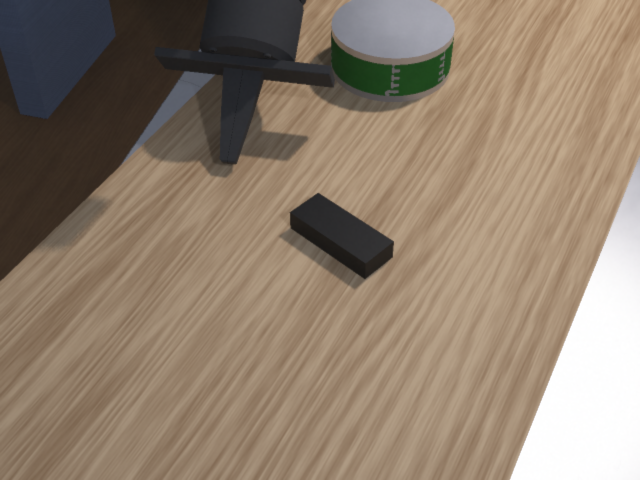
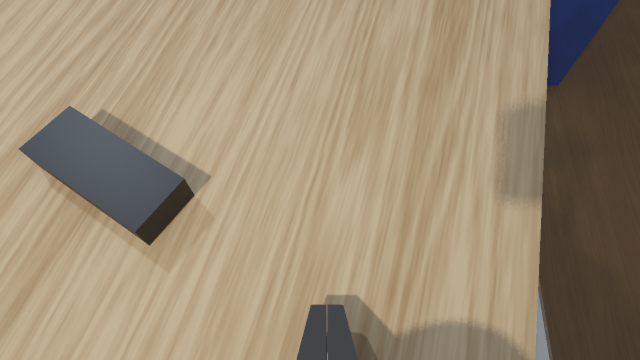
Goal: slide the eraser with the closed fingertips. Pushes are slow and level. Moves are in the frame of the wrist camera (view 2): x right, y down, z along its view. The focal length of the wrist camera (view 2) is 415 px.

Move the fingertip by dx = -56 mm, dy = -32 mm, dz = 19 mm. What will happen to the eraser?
It slides along with almost no turn.
